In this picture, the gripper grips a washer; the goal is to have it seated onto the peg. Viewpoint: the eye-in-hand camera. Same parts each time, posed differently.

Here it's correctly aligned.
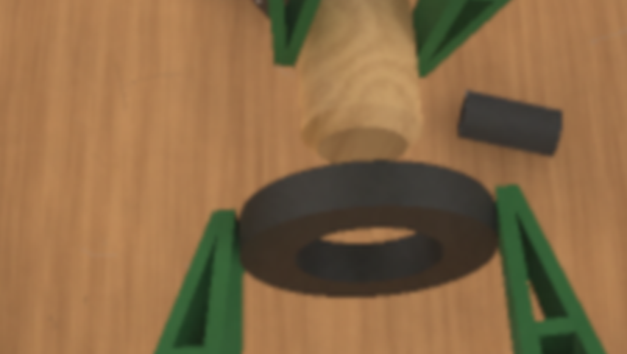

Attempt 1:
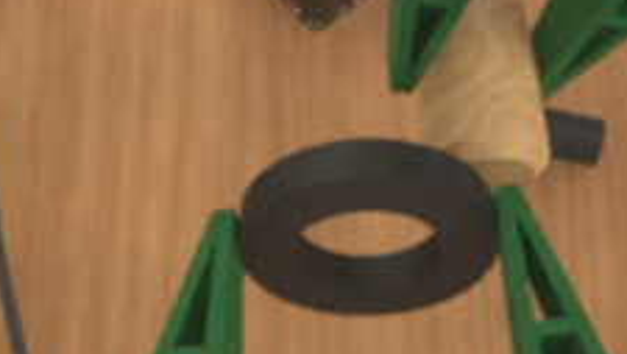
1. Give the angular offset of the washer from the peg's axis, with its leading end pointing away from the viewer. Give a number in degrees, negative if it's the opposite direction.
11.4
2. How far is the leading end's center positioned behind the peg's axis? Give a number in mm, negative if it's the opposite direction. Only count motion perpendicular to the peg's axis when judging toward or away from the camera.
1
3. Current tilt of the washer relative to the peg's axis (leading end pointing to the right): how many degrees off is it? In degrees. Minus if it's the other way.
1.1
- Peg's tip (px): [489, 178]
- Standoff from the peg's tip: 3 mm

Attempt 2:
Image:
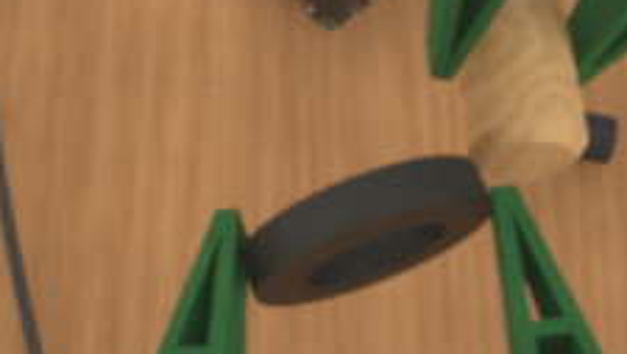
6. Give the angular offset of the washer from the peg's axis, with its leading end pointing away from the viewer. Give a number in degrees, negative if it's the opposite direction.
-8.5
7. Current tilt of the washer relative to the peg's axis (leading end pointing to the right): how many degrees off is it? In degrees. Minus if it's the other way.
-16.9
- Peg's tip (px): [529, 162]
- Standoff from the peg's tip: 5 mm

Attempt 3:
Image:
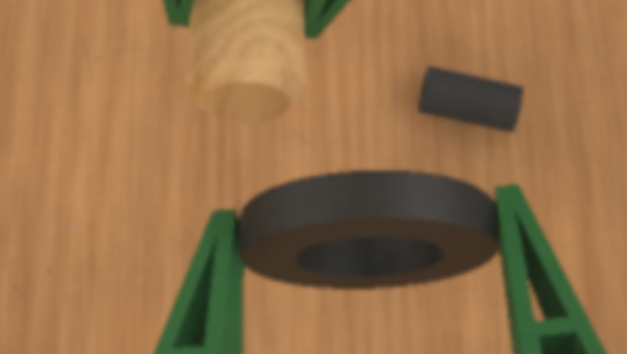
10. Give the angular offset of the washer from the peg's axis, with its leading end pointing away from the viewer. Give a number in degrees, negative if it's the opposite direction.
-3.8
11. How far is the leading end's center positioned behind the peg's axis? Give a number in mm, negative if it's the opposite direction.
-2
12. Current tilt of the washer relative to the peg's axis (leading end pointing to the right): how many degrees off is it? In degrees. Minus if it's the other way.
0.8
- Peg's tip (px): [246, 103]
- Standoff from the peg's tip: 17 mm

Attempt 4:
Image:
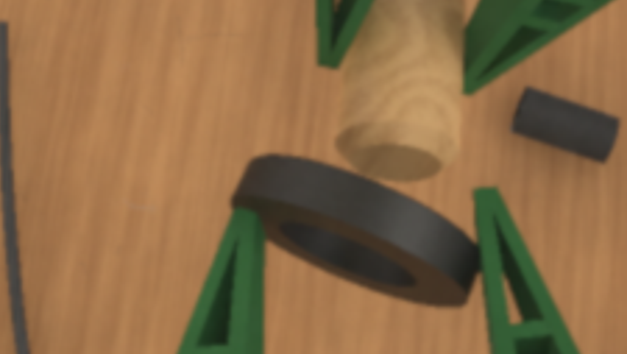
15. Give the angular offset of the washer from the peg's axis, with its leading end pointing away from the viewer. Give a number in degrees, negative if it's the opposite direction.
-5.3
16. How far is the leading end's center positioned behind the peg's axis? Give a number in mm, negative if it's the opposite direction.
2
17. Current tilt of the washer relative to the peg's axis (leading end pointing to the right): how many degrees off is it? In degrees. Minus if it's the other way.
17.6
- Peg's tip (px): [395, 163]
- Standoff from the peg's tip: 6 mm

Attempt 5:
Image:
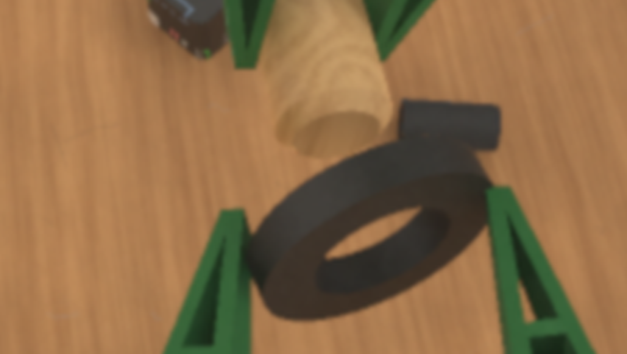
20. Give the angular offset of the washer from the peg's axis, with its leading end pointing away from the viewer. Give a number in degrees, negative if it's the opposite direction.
1.4
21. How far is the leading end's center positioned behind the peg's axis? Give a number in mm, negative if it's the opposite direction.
1
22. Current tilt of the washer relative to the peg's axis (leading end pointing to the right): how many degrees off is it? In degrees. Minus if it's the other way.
-11.9
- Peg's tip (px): [337, 135]
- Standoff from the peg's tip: 11 mm

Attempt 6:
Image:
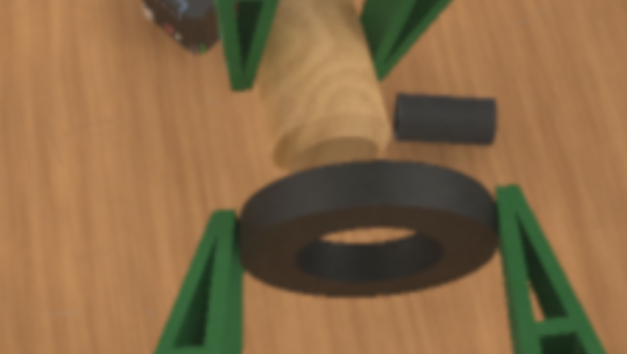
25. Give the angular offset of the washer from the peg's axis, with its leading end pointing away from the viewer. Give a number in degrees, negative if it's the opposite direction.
0.0
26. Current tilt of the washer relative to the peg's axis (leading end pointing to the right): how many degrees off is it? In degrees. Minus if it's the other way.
10.1
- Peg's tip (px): [335, 159]
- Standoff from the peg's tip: 8 mm

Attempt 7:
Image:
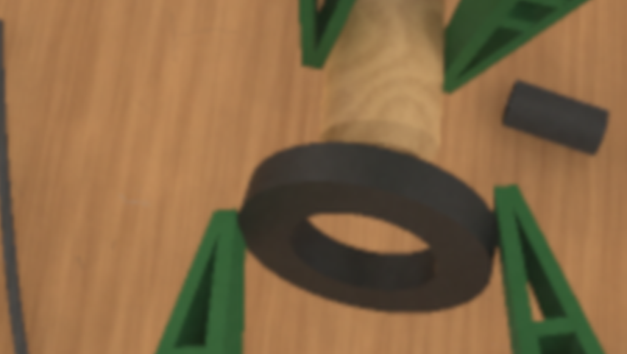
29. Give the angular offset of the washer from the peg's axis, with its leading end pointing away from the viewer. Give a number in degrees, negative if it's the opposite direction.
9.7
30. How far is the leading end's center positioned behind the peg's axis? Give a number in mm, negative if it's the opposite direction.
-2
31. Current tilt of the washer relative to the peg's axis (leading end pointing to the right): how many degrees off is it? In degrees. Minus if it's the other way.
8.0
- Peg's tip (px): [377, 160]
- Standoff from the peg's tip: 8 mm
